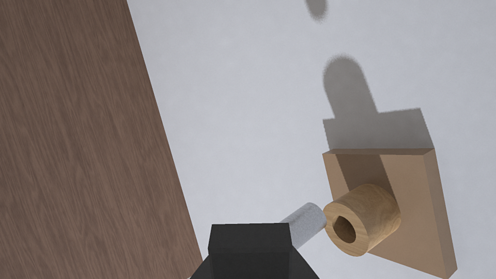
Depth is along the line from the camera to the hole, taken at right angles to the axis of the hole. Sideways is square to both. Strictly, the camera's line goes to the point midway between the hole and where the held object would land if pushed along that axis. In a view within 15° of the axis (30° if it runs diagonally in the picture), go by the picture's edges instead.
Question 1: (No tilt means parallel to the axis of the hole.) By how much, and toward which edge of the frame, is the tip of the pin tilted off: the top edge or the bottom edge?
5° toward the top edge
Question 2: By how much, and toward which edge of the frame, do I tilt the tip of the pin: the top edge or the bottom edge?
5° toward the bottom edge
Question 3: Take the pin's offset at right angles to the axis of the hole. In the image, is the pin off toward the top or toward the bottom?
Top
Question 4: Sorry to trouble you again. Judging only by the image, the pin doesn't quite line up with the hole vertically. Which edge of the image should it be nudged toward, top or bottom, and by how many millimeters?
Bottom, 10 mm
